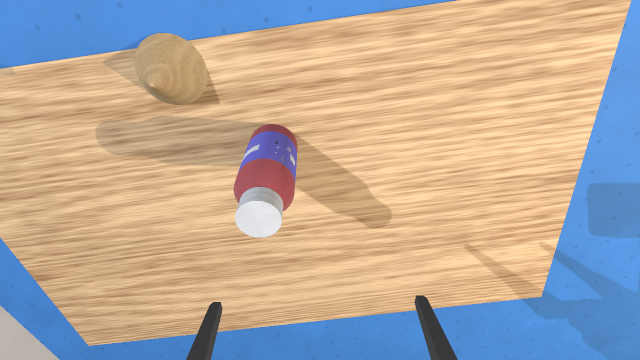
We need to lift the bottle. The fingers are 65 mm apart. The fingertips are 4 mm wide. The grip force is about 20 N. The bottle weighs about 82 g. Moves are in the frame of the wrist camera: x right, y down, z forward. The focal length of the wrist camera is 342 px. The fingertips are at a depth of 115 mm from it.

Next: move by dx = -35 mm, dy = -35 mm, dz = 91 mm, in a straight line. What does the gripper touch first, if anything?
Nothing

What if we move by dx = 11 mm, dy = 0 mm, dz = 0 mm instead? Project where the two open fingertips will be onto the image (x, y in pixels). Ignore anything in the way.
[254, 305] and [447, 299]

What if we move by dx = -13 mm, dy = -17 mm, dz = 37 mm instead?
[217, 236] and [363, 231]

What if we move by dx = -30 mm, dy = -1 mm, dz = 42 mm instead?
[182, 269] and [325, 264]

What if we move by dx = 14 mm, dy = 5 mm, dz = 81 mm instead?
[286, 261] and [399, 258]

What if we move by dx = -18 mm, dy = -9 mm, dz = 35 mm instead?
[204, 255] and [353, 250]

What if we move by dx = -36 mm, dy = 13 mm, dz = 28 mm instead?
[154, 311] and [310, 306]
